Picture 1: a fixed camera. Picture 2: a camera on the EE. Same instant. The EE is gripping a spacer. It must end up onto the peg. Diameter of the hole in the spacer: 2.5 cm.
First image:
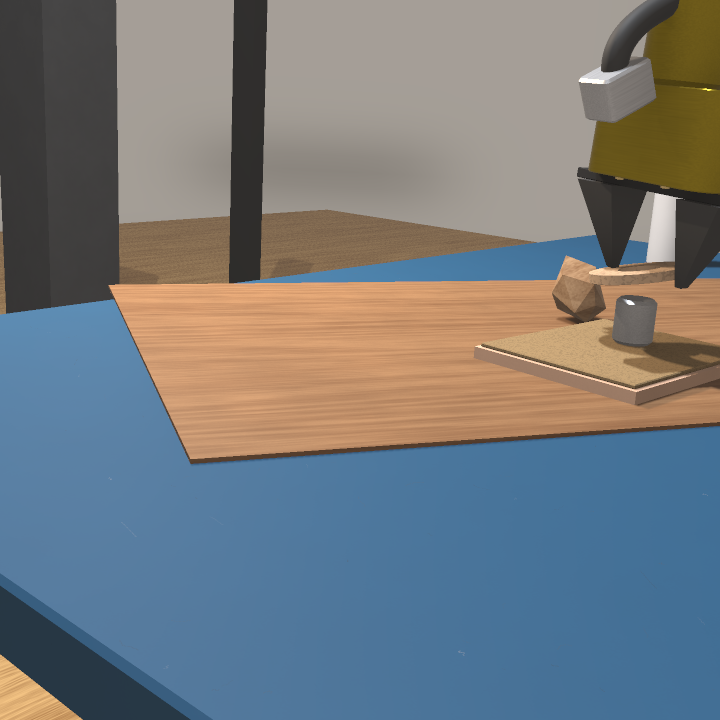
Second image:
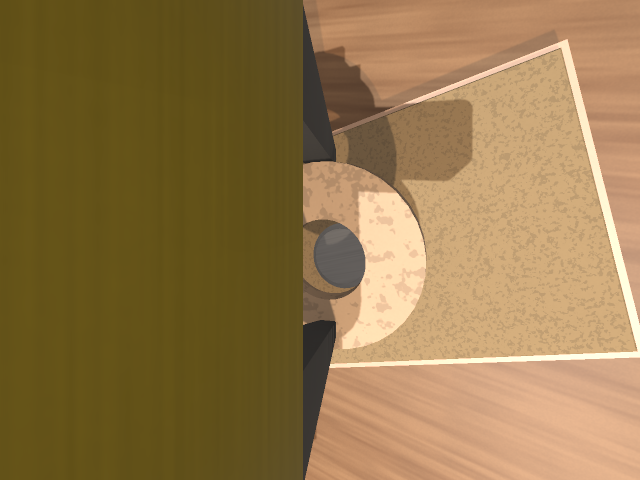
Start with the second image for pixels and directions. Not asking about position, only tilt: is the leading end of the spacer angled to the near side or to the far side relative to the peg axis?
far side
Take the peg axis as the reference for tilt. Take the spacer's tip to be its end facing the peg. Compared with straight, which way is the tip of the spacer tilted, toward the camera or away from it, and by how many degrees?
Away from the camera, 3°
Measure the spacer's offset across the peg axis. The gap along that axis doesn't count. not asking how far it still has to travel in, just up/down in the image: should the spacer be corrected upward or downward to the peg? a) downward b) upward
a
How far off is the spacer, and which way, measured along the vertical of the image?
1.0 mm toward the top
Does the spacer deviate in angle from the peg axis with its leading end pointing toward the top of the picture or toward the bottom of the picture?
up
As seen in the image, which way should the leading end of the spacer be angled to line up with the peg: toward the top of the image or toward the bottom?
bottom
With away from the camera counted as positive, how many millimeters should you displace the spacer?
1.8 mm
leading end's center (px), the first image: [640, 277]
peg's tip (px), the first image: [637, 298]
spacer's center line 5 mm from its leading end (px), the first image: [639, 269]
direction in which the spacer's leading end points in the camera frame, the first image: [0.11, 0.98, 0.18]
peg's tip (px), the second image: [340, 256]
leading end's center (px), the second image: [330, 255]
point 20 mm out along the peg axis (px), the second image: [315, 262]
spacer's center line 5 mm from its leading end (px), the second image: [325, 260]
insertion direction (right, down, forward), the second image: [0.43, -0.05, 0.90]
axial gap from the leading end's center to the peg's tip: 12.6 mm
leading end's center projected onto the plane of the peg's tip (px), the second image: [344, 252]
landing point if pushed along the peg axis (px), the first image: [637, 299]
